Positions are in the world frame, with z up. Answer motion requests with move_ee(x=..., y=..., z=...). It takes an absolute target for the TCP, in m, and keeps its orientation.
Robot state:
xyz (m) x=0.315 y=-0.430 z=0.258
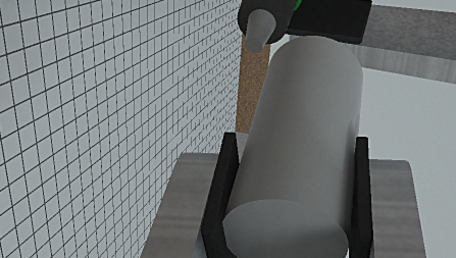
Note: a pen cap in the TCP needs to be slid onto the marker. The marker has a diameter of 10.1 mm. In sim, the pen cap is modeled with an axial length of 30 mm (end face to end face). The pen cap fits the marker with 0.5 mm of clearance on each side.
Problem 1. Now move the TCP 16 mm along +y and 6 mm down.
move_ee(x=0.315, y=-0.414, z=0.252)
